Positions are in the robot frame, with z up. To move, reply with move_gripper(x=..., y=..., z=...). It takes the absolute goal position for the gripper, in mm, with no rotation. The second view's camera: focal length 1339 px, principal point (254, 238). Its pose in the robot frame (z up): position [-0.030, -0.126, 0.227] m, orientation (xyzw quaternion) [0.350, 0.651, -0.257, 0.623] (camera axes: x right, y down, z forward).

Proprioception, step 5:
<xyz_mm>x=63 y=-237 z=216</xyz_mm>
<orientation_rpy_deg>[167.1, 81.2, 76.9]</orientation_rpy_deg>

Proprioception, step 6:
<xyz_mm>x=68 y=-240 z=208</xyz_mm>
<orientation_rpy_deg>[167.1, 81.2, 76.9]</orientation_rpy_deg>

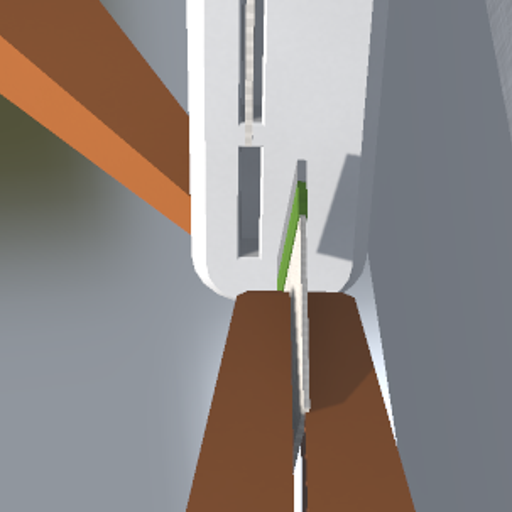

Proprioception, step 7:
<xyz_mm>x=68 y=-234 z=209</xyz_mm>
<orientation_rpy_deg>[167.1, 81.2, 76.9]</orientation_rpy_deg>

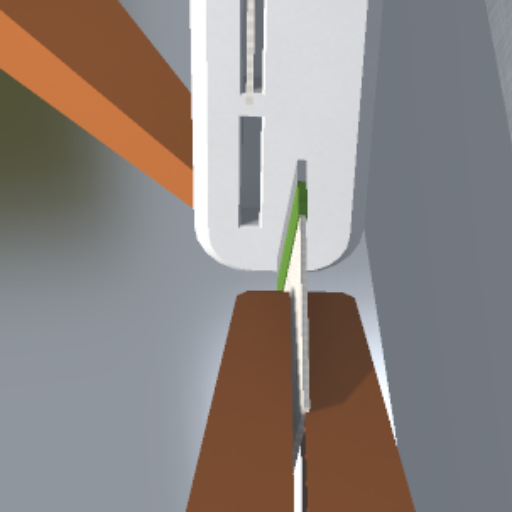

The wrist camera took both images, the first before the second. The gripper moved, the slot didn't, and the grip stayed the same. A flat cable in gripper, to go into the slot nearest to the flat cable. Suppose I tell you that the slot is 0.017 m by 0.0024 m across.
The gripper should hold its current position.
move_gripper(x=68, y=-234, z=209)

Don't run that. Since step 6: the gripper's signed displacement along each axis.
x=0 y=6 z=1

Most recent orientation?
[167.1, 81.2, 76.9]

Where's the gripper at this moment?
x=68 y=-234 z=209
